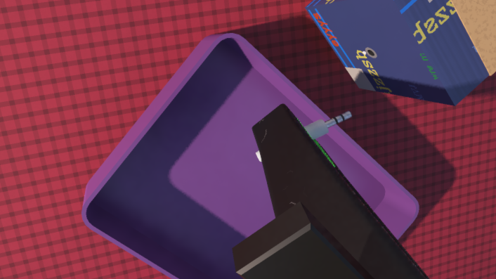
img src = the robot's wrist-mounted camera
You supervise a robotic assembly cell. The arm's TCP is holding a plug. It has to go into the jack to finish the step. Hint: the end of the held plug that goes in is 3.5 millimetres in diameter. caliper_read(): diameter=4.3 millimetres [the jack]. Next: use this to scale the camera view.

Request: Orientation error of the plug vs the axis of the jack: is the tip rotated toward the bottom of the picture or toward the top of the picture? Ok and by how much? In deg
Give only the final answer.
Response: 16.5° down
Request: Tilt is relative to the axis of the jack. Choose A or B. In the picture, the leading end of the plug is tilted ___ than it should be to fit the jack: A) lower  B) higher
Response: A
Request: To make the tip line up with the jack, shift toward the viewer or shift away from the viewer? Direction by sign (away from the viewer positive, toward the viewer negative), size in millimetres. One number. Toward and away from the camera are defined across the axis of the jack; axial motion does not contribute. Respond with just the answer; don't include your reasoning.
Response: +10
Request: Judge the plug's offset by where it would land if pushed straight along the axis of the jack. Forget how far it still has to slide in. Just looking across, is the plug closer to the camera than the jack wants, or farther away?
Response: closer
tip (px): (350,113)
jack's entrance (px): (371,52)
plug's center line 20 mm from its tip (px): (313,131)
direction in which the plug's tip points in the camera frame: [0.90, -0.43, -0.03]
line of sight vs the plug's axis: 69.2°
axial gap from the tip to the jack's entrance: 34 mm
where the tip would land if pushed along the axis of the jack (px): (402,66)
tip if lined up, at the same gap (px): (322,96)
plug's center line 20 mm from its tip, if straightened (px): (320,141)
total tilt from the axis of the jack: 16.6°
